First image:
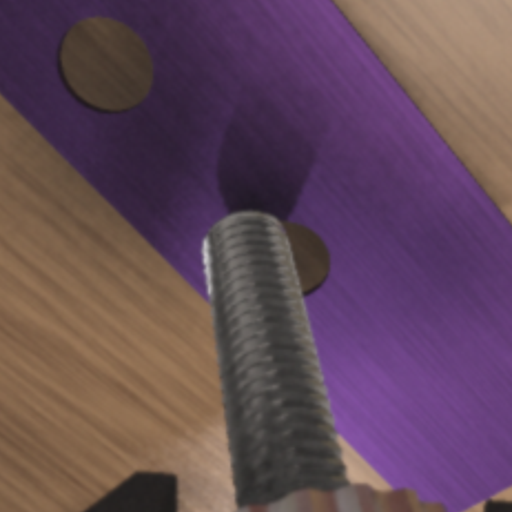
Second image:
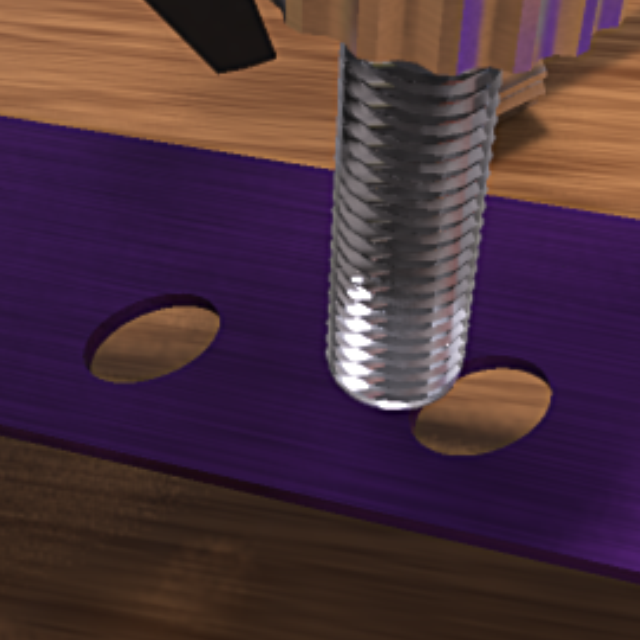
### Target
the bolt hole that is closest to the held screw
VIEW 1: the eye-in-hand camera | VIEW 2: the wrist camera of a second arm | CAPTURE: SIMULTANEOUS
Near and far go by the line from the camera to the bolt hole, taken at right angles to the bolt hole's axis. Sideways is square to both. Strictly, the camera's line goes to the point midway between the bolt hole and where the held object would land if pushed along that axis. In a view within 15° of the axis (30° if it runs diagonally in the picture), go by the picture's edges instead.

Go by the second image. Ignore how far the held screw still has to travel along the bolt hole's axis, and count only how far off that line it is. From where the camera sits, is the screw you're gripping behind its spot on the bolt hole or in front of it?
Behind

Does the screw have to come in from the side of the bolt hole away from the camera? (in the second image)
Yes

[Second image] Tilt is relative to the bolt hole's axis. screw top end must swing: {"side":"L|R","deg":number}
{"side":"L","deg":17}

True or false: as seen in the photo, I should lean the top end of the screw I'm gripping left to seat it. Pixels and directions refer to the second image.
True

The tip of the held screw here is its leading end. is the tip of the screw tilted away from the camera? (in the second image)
yes

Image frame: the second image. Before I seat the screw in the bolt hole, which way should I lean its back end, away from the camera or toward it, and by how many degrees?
Away from the camera, by 13 degrees.

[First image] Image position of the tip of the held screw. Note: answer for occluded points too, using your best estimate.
(245, 241)

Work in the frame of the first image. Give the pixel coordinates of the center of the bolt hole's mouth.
(286, 261)

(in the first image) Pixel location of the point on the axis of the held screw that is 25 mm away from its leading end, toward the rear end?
(265, 345)

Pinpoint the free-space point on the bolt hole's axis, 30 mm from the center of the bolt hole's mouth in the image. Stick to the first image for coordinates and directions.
(266, 354)

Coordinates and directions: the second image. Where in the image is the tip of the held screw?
(395, 363)

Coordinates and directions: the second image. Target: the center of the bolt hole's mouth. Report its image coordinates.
(480, 403)

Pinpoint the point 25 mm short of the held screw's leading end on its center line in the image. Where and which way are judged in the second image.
(408, 216)

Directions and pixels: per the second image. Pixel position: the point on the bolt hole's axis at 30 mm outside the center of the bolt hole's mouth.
(411, 209)

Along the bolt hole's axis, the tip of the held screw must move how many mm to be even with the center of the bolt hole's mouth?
5.3 mm

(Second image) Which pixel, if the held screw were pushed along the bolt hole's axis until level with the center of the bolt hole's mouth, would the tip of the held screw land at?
(407, 394)

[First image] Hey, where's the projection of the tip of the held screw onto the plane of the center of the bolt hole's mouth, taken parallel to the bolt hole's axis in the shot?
(249, 228)

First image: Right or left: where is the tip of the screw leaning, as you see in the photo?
left
